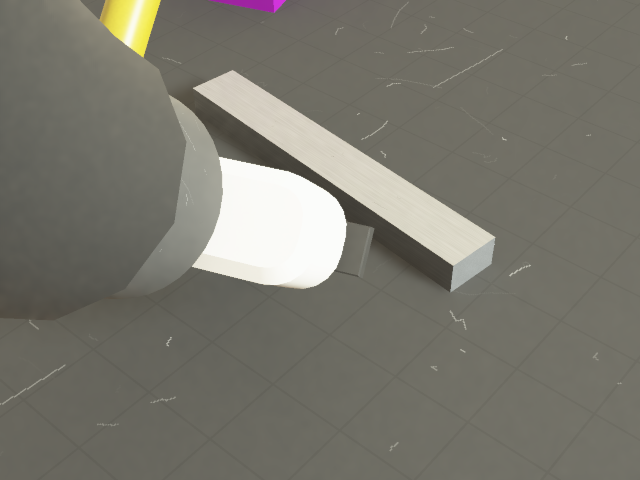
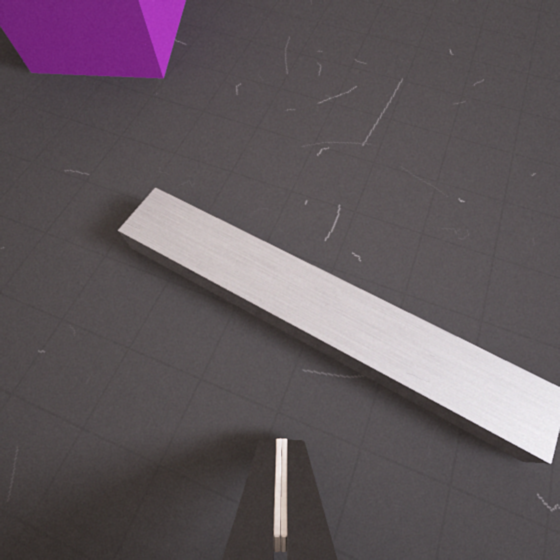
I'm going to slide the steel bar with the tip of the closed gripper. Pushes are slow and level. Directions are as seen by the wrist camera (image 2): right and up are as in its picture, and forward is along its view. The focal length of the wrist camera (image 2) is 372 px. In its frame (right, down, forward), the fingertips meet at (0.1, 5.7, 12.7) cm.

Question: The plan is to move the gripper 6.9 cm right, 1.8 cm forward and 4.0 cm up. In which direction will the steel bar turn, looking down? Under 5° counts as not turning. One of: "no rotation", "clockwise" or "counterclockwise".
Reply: counterclockwise
